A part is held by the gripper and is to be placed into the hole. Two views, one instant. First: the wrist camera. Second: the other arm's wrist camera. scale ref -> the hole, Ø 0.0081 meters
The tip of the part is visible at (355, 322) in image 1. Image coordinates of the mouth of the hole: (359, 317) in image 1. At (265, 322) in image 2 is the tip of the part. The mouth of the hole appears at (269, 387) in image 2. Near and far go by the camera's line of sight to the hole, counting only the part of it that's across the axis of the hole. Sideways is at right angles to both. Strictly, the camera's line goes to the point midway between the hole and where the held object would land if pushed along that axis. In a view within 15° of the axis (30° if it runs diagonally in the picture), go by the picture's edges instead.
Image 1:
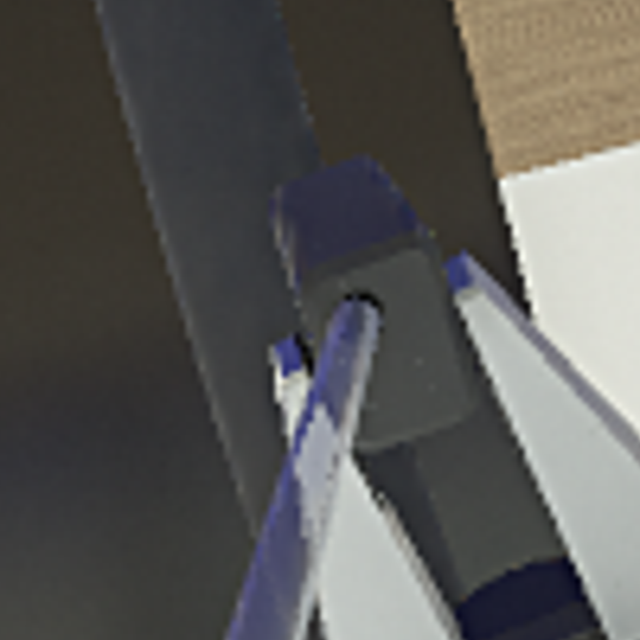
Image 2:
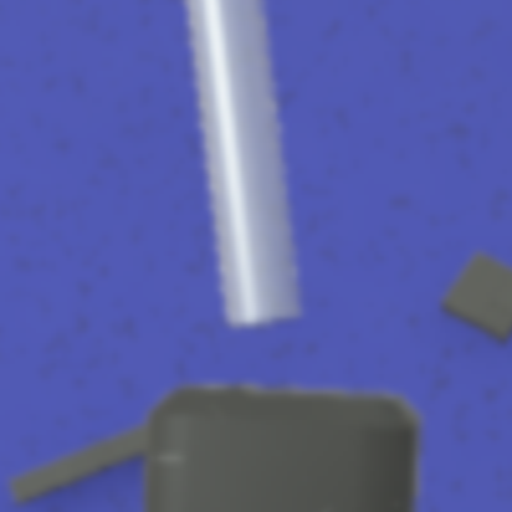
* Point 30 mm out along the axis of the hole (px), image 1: (383, 370)
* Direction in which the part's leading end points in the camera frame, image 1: [0.19, -0.46, 0.87]
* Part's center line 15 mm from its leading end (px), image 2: (246, 168)
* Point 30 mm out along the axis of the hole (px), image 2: (287, 70)
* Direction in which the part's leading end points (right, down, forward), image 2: [0.12, 0.99, 0.01]
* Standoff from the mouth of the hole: 6.2 mm
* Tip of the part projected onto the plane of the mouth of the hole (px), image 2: (261, 386)
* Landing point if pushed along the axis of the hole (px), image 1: (351, 312)
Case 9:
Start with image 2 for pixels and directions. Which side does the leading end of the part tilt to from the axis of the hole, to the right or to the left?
Right
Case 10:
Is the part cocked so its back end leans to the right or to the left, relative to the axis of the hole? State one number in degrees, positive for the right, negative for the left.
-10
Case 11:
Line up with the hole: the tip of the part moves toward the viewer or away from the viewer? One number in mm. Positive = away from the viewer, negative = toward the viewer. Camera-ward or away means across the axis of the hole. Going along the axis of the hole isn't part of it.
-1.2
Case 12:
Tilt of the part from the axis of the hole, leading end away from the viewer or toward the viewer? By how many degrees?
Toward, 3°
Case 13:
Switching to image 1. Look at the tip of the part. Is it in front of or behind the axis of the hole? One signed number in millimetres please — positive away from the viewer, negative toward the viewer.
-1.2
